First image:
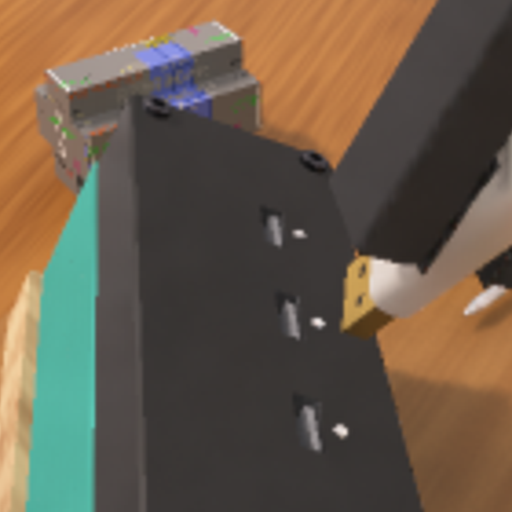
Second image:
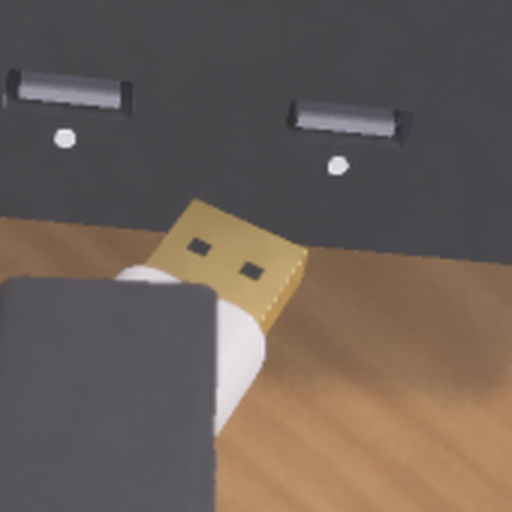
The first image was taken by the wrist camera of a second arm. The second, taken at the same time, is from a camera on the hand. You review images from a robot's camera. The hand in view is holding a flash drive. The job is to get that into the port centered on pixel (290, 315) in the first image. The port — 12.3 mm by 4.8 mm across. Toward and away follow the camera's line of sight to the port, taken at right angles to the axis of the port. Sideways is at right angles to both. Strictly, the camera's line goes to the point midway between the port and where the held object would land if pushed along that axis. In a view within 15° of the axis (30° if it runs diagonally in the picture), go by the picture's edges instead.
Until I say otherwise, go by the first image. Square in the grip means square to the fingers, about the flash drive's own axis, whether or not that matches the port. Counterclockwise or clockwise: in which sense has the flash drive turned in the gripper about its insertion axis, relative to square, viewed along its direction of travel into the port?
Clockwise
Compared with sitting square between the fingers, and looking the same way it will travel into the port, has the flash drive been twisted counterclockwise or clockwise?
clockwise
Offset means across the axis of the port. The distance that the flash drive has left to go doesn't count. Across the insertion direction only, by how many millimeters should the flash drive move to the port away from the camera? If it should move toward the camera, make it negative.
+7 mm
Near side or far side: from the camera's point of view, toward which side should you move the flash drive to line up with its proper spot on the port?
Far side
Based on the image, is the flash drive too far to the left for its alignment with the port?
No
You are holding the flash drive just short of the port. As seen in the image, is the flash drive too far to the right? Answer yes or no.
Yes
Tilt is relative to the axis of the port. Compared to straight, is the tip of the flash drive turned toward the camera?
No
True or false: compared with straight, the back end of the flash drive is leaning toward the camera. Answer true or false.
true
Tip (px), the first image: (356, 303)
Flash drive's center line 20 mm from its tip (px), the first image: (421, 252)
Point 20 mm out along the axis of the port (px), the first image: (342, 224)
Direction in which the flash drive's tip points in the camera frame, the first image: [-0.33, 0.45, 0.83]
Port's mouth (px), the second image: (348, 124)
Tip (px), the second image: (247, 239)
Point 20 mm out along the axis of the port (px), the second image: (368, 272)
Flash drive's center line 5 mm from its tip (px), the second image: (224, 271)
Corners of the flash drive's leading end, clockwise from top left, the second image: (194, 196), (310, 249), (300, 282), (187, 230)
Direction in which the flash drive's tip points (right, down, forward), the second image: [0.43, -0.61, 0.66]
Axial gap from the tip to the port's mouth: 12 mm
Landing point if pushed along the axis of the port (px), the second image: (241, 150)
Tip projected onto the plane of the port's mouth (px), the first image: (322, 359)
